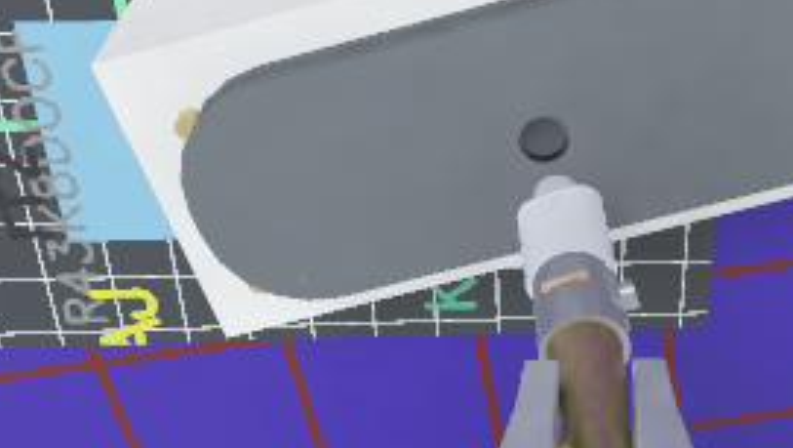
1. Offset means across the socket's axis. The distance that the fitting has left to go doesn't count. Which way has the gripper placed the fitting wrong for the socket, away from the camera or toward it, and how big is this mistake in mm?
Away from the camera, 1.4 mm.
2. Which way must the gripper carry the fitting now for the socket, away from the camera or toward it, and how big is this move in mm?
Toward the camera, 1.4 mm.
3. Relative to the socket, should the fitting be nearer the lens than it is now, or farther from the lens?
Nearer
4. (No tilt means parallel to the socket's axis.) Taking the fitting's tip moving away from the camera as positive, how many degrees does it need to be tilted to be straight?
3°
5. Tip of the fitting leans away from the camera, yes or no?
No
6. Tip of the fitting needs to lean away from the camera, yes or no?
Yes
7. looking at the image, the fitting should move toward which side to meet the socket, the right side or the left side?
the left side
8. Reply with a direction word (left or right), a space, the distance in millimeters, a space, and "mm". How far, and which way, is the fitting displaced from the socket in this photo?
right 1.0 mm
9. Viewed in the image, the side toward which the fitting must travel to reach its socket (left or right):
Left
